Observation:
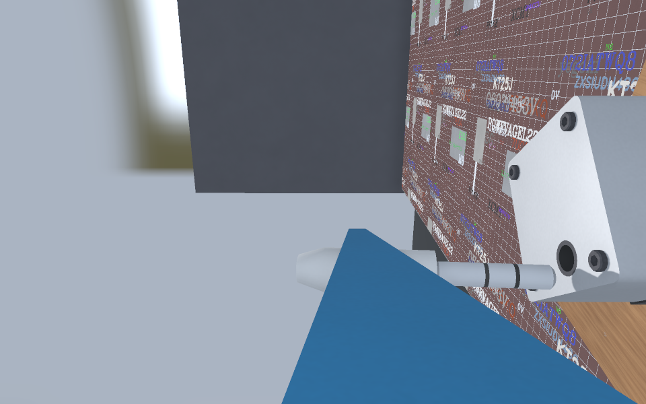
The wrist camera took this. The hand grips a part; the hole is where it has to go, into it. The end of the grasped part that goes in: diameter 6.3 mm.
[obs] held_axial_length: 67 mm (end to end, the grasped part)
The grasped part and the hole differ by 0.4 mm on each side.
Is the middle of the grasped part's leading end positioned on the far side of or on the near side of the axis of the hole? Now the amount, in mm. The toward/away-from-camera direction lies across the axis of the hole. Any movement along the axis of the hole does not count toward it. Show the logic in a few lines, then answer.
Tip at (552,277), hole at (566,258)
Gap along the axis ≈ 5.1 mm
Pushed straight in, it lands at (572,277)
Its miss has a component of 4.1 px to the near side
Scale that way ≈ 2.19 px/mm
Offset = 4.1 / 2.19 = 1.9 mm
So: 1.9 mm to the near side
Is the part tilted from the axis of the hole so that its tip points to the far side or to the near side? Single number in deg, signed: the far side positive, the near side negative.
-8
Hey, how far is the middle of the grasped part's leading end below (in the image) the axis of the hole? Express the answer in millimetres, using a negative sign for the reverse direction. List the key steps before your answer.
Tip at (552,277), hole at (566,258)
Gap along the axis ≈ 5.1 mm
Pushed straight in, it lands at (572,277)
Its miss has a component of 19.2 px toward the bottom of the picture
Scale that way ≈ 3.86 px/mm
Offset = 19.2 / 3.86 = 5.0 mm
So: 5.0
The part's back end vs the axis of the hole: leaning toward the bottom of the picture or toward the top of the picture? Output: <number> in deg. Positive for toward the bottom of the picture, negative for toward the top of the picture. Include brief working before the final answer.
Tip at (552,277)
50 mm back along its center line: (359,270)
If it were straight, that would be at (360,277)
The difference has a component of 6.3 px toward the top of the picture
At about 3.79 px/mm, that's 6.3 / 3.79 = 1.7 mm
Its back end leans asin(1.7 / 50) = 2° that way, so its tip points toward the bottom of the picture
So: -2
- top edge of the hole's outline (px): (565,244)
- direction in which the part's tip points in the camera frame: [0.99, 0.01, -0.14]
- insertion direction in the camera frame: [1.00, 0.00, 0.00]
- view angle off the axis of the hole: 60 deg
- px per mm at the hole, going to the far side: 2.1
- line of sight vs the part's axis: 70 deg
